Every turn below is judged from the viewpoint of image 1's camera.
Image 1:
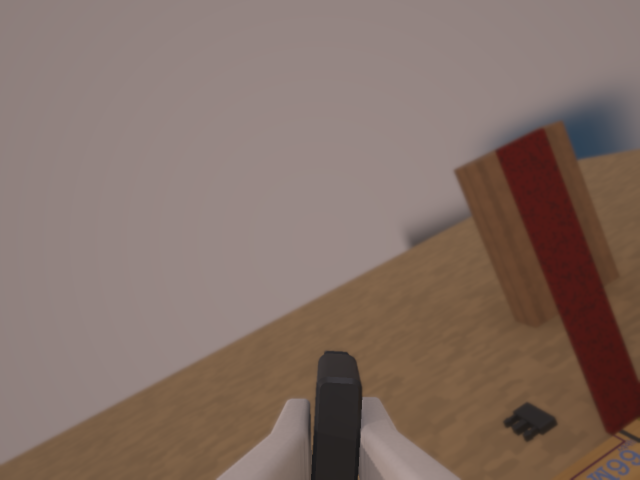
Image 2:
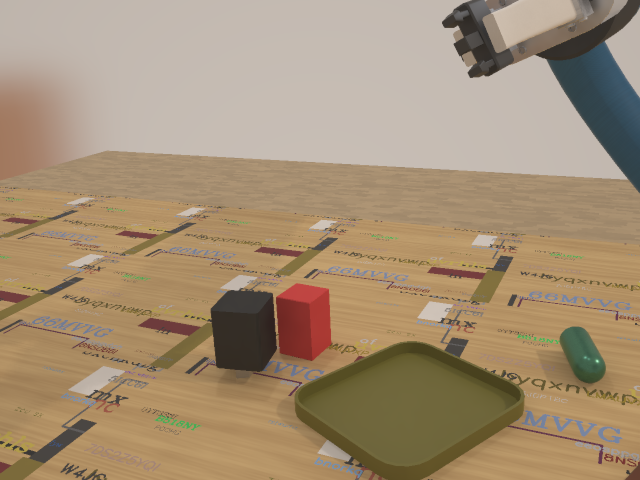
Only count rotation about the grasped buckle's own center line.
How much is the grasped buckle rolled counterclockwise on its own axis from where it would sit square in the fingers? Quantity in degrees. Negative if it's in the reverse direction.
-5
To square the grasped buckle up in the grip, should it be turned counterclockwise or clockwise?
Counterclockwise
